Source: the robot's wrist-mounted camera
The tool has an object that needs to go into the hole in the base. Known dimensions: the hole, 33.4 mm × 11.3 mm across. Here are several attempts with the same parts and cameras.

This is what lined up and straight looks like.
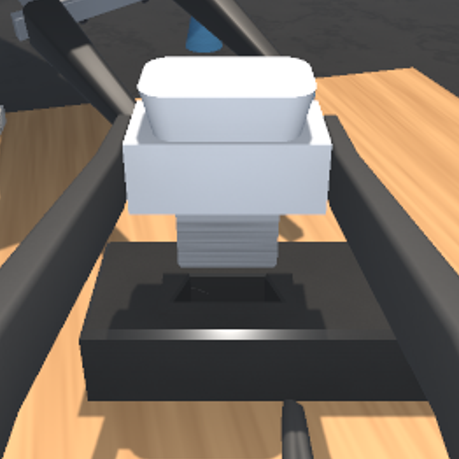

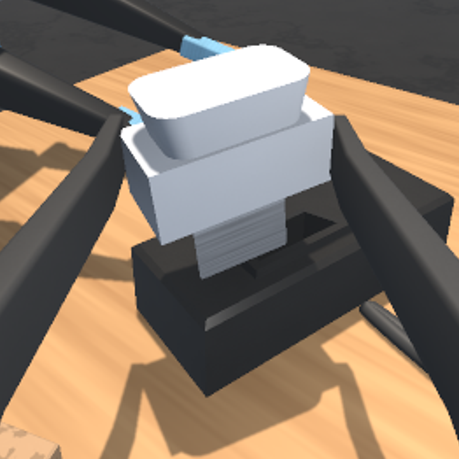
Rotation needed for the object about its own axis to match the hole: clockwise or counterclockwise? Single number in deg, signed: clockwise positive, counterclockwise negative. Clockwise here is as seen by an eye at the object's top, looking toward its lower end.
-9.4

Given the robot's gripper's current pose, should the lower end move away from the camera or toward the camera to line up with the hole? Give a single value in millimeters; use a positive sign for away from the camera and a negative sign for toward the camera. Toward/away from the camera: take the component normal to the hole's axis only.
15

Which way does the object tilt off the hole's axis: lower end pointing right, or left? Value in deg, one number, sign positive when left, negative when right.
-4.9

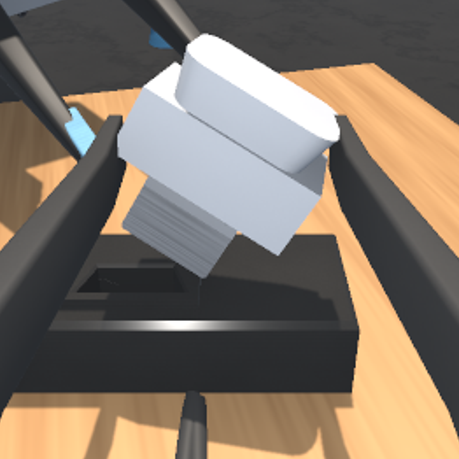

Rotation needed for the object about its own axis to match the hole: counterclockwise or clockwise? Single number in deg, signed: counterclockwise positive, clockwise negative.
14.4

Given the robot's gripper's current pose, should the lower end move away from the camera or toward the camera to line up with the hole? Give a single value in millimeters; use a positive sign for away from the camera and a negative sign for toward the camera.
2

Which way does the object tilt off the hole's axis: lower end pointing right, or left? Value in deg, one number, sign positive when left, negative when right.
28.4

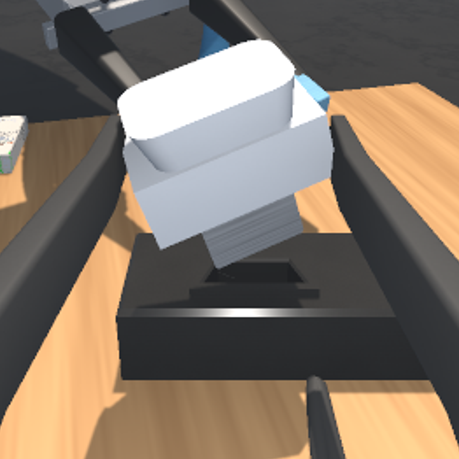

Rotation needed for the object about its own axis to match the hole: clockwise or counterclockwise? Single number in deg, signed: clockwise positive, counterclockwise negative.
16.3

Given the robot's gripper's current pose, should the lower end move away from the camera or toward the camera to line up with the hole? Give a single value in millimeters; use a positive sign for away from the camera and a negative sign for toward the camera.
6

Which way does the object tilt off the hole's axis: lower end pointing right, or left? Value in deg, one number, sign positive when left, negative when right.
-13.9

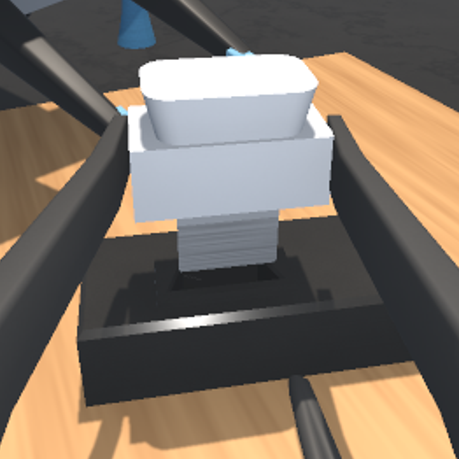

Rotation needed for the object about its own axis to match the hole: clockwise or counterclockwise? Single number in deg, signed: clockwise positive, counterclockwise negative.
0.0

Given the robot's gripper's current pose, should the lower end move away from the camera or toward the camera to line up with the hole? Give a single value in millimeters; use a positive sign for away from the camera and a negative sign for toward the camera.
0

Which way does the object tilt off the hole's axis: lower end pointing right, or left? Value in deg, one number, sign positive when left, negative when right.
0.1
